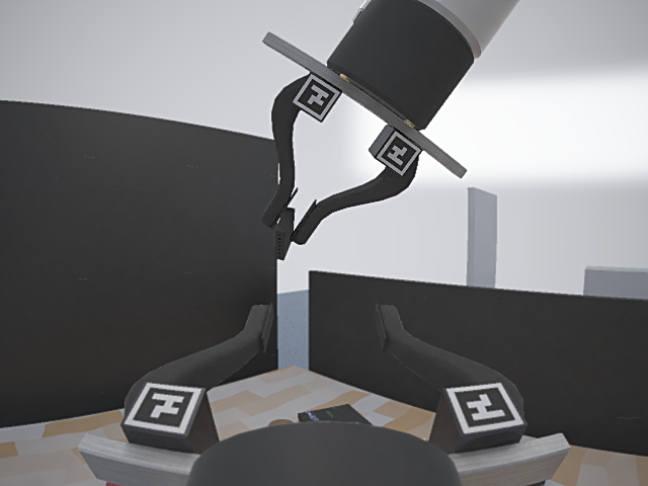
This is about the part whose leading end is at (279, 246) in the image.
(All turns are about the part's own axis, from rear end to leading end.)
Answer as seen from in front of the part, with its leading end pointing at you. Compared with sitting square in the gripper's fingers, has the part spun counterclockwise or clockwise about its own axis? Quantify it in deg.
counterclockwise, 26°
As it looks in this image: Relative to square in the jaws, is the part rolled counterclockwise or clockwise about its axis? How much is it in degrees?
counterclockwise, 26°
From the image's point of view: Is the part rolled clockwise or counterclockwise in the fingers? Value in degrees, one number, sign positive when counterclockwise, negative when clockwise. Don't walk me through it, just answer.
26
